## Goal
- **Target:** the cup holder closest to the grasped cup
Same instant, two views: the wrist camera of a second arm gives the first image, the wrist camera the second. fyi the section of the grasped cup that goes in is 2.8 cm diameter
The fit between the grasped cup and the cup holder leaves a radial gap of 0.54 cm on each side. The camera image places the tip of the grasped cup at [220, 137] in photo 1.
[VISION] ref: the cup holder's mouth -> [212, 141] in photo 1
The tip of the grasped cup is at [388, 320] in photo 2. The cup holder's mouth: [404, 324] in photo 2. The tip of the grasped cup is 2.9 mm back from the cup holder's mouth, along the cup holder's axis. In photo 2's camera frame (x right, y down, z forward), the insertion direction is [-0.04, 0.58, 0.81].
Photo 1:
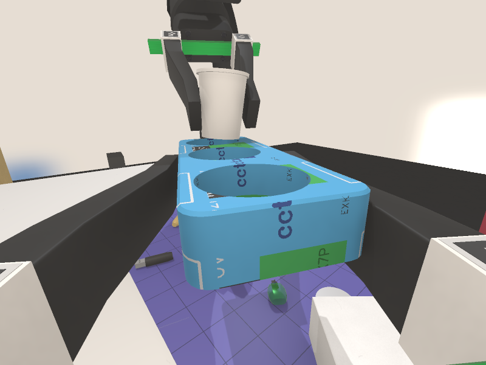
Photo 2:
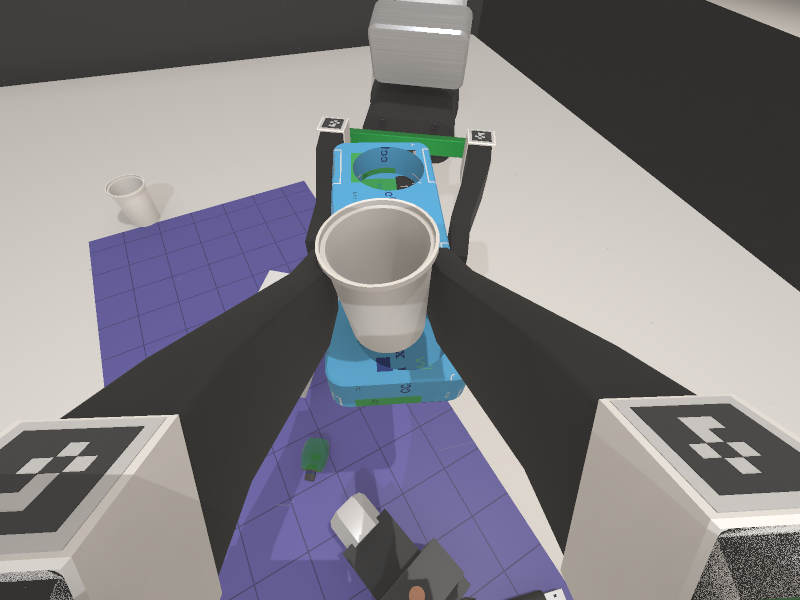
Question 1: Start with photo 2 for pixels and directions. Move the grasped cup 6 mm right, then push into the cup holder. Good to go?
No. Tilt the grasped cup's rear end 5° right, pivoting on its tip. Then make that move, and slide it straight in.
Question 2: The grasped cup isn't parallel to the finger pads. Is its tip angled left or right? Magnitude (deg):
Right, 5°
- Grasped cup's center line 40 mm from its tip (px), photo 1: [222, 78]
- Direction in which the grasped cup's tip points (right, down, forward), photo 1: [-0.06, 0.95, 0.30]
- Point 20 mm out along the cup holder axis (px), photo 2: [407, 294]
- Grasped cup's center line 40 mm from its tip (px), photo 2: [378, 247]
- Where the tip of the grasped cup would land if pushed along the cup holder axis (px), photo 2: [388, 324]
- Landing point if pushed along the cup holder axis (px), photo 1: [221, 141]
